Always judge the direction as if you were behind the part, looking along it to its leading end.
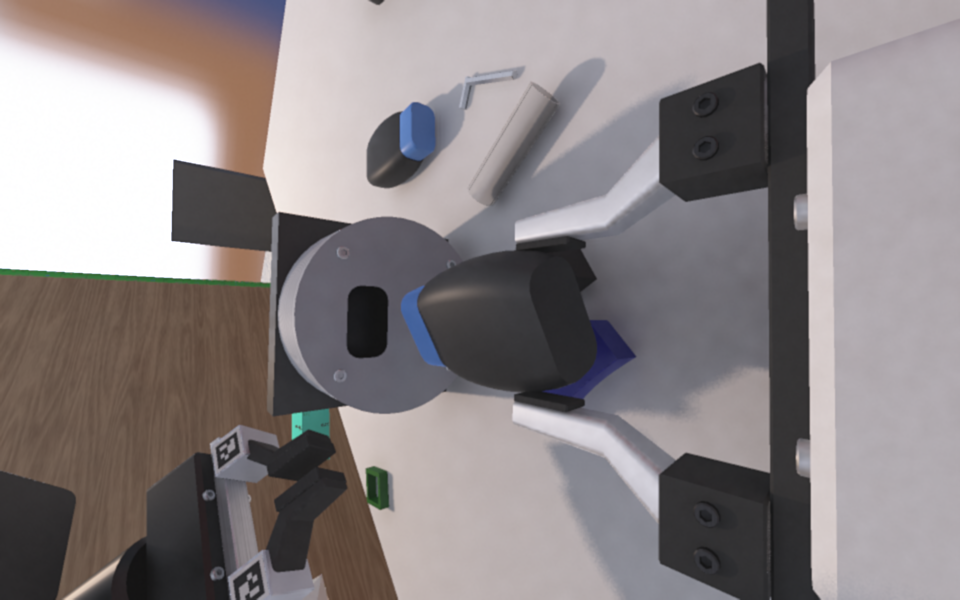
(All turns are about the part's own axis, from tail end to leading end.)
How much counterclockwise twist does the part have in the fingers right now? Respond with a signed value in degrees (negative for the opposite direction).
26
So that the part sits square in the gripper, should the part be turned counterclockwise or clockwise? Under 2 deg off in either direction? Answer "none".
clockwise
